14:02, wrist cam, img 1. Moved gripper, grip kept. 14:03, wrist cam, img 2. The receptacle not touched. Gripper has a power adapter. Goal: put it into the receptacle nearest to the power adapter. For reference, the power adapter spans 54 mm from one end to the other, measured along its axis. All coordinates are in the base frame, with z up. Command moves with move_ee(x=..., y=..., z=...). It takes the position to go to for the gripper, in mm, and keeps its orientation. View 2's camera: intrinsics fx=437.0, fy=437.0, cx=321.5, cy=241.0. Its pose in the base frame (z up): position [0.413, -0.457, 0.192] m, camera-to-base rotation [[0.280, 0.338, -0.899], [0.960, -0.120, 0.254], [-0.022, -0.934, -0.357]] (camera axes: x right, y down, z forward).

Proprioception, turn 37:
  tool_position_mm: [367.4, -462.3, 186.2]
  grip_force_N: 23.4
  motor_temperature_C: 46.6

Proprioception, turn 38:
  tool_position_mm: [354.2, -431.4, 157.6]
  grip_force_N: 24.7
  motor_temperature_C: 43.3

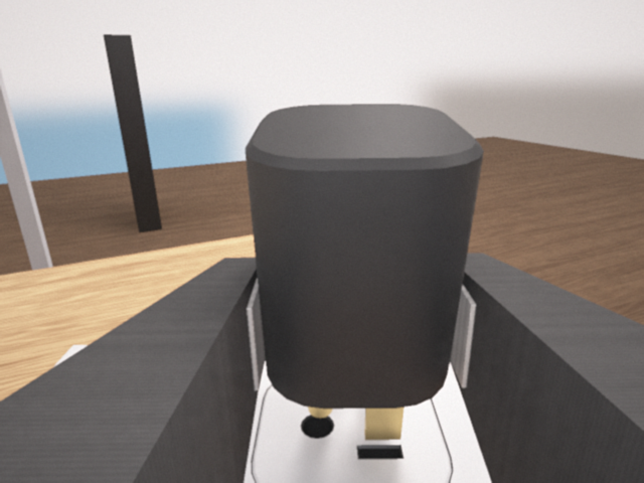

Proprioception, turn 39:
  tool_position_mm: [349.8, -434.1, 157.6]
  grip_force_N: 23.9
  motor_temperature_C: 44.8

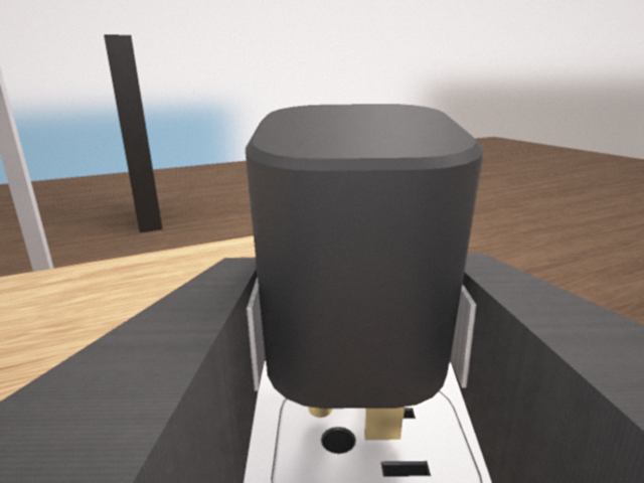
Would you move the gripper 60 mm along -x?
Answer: move_ee(x=289.8, y=-434.1, z=157.6)

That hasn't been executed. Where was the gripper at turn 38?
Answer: [354.2, -431.4, 157.6]
